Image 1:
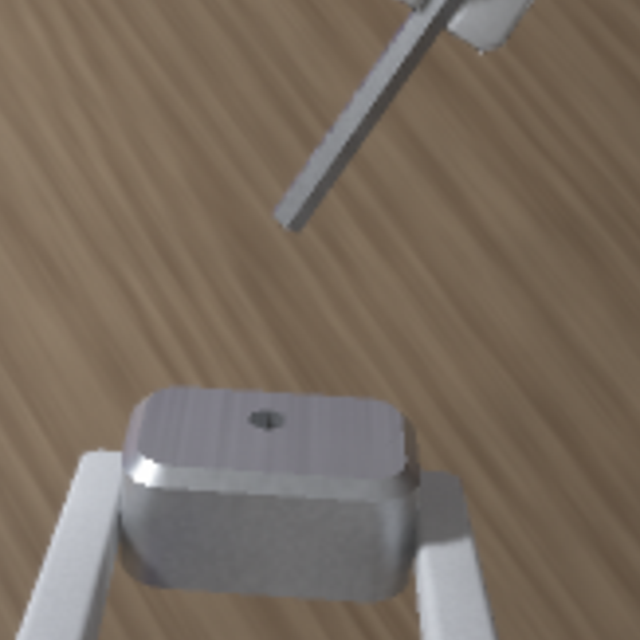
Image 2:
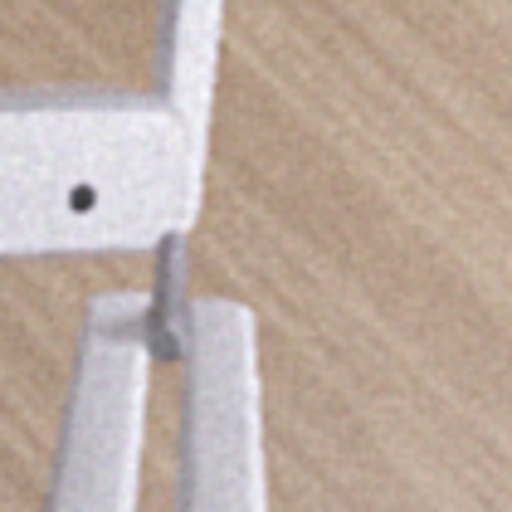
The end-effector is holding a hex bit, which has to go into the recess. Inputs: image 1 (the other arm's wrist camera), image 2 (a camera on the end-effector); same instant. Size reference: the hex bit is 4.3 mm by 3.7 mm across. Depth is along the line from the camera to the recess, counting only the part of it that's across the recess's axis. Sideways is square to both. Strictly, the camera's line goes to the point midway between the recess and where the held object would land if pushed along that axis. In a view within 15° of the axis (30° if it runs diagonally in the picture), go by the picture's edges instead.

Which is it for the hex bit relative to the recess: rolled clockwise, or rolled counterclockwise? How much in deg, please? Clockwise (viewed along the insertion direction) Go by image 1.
Hard to tell from this view: probably between 32 degrees clockwise and 4 degrees counterclockwise. A closer look or another angle would help.
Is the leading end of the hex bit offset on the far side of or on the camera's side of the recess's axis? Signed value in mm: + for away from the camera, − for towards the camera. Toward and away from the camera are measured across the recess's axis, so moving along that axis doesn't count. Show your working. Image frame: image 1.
Image 1: leading end at (285, 223), recess at (267, 419)
Image 2: leading end at (172, 244), recess at (82, 198)
Let g be the gap along the axis, d the offset away from image 1's camera, and s the offset to the right in image 1
s ≈ 0.9 mm
In image 1 it looks 23.0 mm out along the axis: 0.85 g + 0.52 d = 23.0
In image 2 it looks 1.1 mm across the axis (down is positive): 0.93 d + 0.37 s = 1.1
Solving: g = 26.6 mm, d = 0.8 mm
=> +0.8
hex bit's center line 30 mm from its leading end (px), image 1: (430, 15)
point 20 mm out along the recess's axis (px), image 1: (274, 274)
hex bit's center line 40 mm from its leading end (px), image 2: (165, 341)
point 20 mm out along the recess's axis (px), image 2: (153, 227)
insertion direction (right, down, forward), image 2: [-0.44, -0.04, 0.90]
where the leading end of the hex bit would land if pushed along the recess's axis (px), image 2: (76, 204)
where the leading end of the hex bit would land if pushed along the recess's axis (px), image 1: (274, 416)
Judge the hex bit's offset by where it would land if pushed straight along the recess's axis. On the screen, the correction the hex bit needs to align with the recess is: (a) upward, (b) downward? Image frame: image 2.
(a) upward
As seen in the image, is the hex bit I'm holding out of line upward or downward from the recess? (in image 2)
downward
